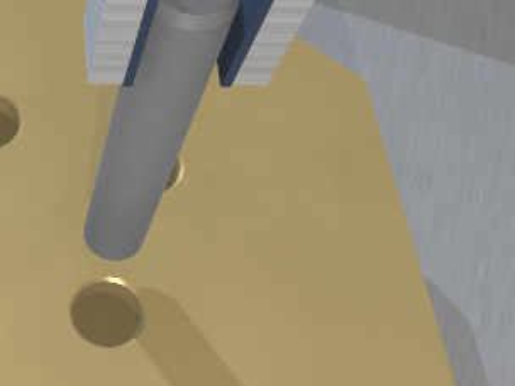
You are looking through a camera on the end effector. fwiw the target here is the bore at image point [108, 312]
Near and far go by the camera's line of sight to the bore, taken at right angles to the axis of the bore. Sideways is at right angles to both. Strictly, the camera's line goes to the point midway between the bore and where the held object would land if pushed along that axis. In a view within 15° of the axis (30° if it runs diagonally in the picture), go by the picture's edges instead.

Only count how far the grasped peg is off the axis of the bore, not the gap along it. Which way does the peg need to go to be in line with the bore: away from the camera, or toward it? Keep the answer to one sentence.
It needs to go toward the camera.
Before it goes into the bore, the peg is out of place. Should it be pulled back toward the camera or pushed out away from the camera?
Pulled back
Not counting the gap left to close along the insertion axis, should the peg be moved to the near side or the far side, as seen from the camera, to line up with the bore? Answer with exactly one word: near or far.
near
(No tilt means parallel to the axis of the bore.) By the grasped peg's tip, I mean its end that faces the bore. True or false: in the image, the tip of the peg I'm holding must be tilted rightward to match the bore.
False
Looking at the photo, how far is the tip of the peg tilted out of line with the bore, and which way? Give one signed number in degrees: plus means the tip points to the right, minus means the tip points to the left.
2°
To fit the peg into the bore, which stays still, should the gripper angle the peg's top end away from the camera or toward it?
Angle the top end 2 degrees toward the camera.
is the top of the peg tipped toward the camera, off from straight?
no
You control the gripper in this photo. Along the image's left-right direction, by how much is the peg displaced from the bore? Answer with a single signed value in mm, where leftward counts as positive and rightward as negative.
+5.7 mm
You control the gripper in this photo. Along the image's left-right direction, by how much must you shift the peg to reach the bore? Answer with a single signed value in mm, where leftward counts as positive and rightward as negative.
-5.7 mm
